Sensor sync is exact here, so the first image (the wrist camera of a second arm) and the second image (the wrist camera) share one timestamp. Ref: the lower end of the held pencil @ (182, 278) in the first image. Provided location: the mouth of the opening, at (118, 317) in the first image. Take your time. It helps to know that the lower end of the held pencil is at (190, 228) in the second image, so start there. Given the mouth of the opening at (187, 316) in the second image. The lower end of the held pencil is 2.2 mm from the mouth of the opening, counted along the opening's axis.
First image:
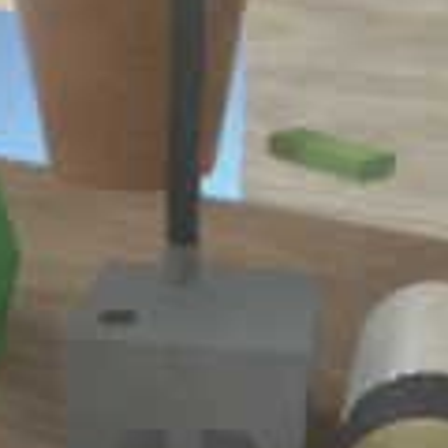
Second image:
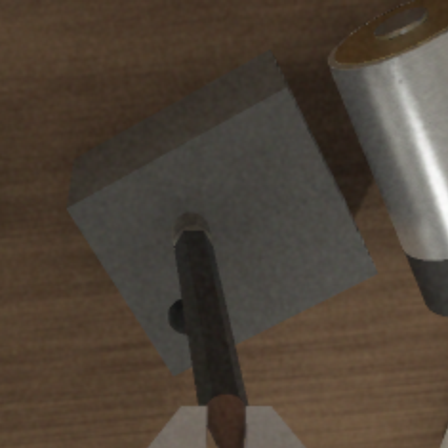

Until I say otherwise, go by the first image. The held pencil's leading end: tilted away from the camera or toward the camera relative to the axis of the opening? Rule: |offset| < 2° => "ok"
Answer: away
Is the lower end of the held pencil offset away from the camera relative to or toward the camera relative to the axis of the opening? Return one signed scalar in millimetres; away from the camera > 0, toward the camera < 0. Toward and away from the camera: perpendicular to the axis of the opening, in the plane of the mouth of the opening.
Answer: 15.7
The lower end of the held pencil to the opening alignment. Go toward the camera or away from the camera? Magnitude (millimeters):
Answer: 15.7 mm toward
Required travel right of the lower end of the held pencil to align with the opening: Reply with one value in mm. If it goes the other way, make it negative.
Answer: -13.5
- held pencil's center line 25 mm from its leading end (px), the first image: (184, 166)
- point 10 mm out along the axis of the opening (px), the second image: (189, 336)
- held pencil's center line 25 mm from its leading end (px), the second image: (200, 281)
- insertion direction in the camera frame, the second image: [-0.06, -0.54, 0.84]
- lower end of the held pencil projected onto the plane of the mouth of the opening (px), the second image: (189, 224)
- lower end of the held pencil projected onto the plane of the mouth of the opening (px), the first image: (181, 288)
